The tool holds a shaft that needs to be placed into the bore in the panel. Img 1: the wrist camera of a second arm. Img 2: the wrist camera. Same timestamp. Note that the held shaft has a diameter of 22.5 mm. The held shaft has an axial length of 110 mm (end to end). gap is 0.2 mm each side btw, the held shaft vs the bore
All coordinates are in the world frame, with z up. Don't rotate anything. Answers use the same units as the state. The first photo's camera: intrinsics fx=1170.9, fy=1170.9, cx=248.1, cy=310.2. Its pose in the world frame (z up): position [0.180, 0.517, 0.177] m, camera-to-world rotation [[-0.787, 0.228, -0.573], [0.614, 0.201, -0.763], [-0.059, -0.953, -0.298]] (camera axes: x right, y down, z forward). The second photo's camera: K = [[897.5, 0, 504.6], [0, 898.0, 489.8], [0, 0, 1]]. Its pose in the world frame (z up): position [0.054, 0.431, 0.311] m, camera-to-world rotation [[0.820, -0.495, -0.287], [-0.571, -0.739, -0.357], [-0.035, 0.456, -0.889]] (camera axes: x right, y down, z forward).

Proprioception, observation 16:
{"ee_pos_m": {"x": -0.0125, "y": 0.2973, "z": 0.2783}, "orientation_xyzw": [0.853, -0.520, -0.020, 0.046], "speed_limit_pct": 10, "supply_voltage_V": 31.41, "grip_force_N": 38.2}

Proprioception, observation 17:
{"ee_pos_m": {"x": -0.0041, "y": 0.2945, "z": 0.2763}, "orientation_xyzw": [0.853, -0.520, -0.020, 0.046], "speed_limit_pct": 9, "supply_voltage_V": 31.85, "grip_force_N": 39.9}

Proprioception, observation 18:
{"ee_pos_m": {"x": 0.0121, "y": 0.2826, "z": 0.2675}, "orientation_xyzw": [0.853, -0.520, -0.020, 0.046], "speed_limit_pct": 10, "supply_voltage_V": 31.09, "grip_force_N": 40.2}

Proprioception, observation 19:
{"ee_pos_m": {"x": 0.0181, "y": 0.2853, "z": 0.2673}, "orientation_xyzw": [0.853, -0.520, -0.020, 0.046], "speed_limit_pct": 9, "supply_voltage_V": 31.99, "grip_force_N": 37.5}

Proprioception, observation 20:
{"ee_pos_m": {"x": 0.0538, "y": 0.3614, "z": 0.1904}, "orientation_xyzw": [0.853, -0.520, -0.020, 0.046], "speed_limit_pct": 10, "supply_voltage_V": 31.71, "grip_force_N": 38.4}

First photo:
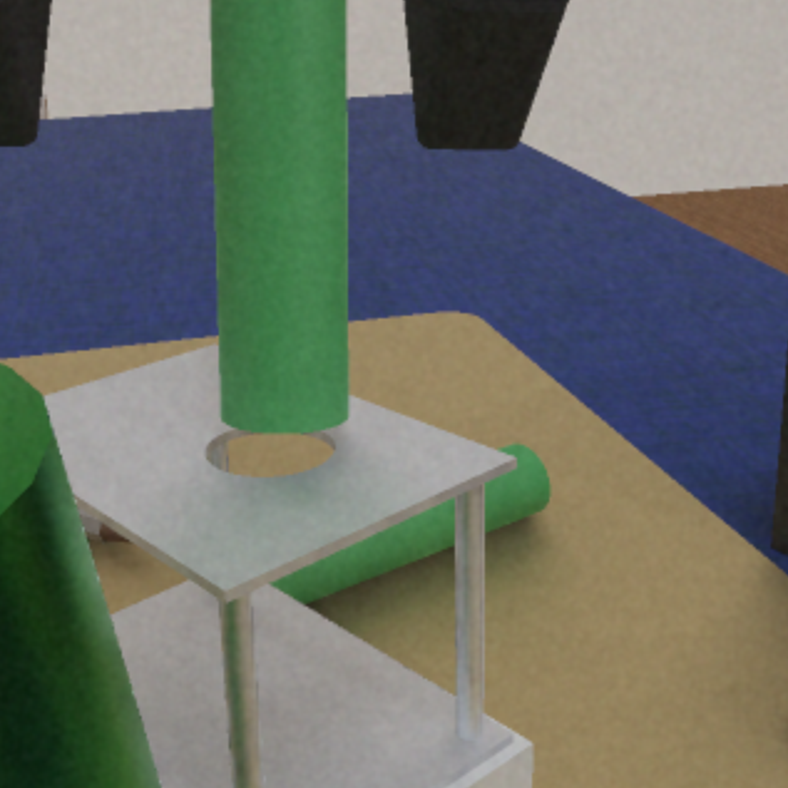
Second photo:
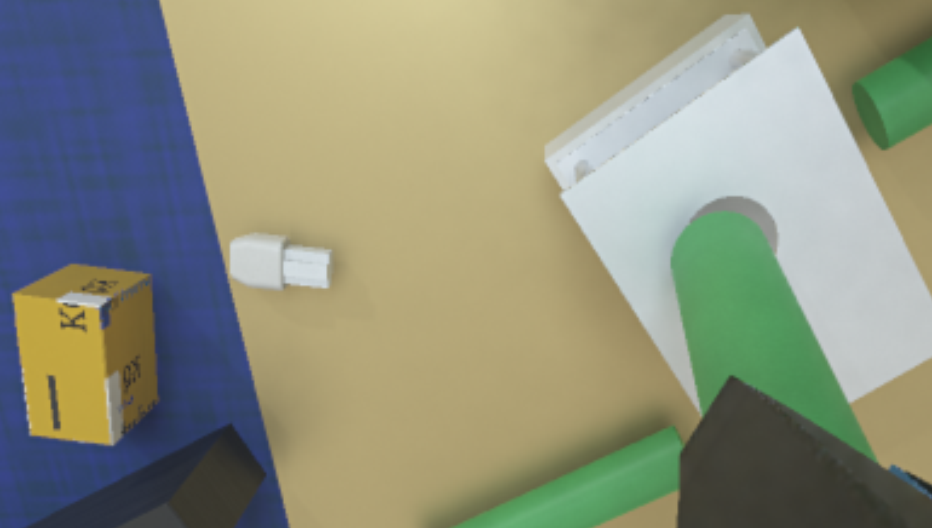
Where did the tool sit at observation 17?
{"x": -0.0041, "y": 0.2945, "z": 0.2763}
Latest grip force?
38.4 N
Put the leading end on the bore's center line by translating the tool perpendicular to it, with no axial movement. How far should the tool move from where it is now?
{"x": 0.0037, "y": 0.0000, "z": 0.0000}
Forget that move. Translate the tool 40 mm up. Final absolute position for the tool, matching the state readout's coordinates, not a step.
{"x": 0.0538, "y": 0.3614, "z": 0.2304}
